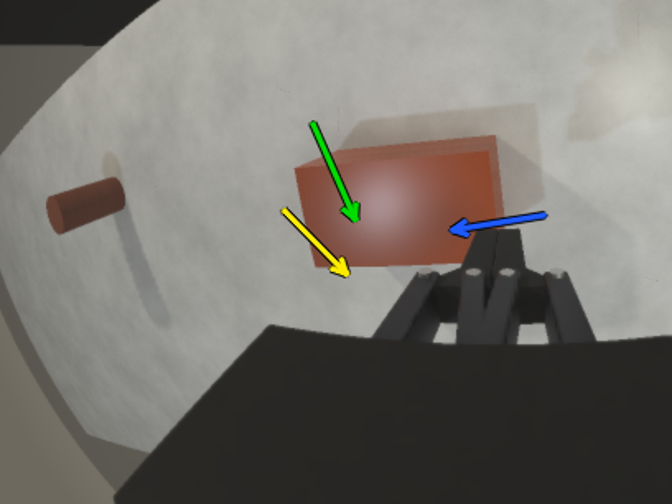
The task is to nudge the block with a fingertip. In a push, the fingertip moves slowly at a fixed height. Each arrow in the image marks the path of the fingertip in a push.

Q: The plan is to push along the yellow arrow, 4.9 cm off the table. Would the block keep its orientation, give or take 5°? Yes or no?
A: No
